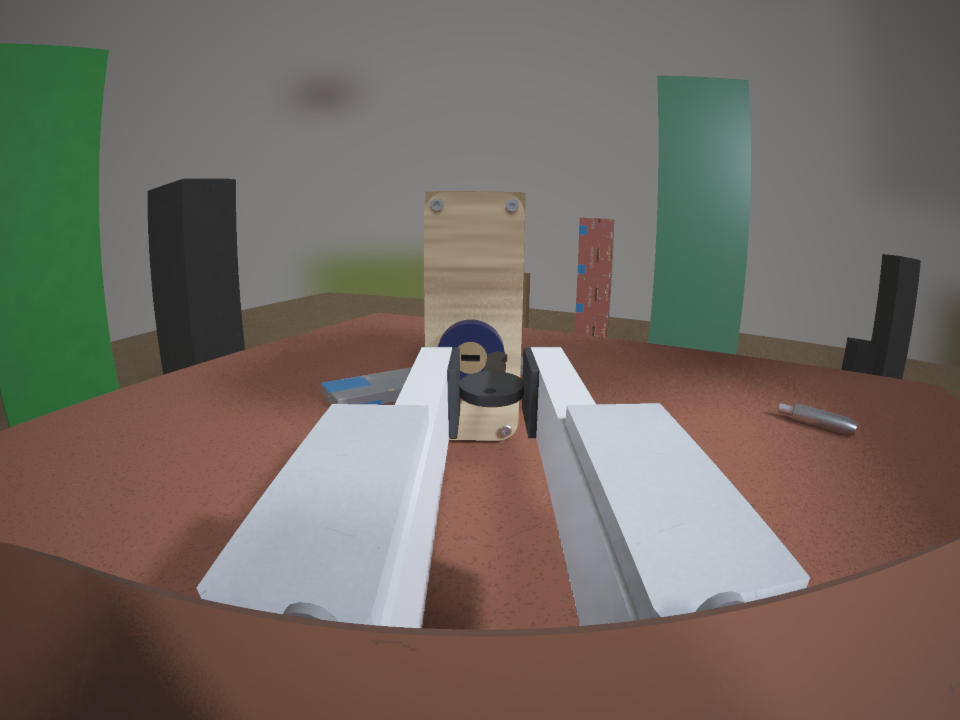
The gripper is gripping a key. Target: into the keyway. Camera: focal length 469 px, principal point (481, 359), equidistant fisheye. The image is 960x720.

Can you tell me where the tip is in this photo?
(499, 354)

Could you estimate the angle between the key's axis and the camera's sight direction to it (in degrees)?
20°

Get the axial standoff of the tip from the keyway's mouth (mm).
17 mm

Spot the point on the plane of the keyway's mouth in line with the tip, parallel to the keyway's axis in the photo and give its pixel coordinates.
(497, 344)

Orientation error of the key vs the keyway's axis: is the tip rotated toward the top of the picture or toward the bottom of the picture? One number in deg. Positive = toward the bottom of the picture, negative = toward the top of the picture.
-4

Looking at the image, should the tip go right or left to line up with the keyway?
Left

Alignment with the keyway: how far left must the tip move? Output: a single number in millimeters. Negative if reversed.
11

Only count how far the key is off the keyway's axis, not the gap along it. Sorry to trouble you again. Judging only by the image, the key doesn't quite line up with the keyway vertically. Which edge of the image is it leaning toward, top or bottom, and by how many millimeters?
Top, 6 mm

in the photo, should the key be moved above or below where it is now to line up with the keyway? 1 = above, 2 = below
2

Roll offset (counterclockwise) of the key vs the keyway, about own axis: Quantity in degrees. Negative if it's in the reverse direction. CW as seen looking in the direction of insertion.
1
